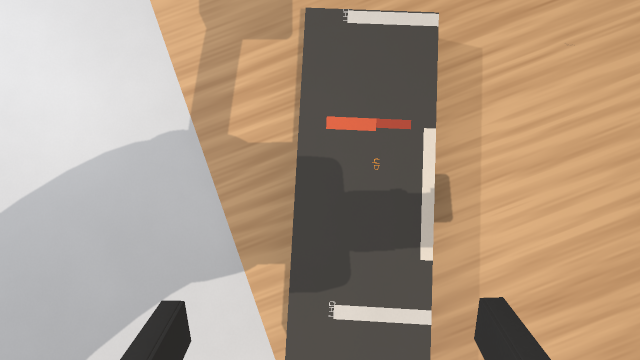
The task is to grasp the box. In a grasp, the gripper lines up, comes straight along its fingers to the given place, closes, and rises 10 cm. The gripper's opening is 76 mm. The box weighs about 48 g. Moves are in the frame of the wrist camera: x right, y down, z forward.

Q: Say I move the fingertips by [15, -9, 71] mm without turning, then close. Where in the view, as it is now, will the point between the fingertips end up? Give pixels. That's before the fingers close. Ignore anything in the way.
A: [360, 241]

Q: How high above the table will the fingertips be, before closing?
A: 9 mm

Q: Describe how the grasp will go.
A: It's held firmly, and lifts cleanly.
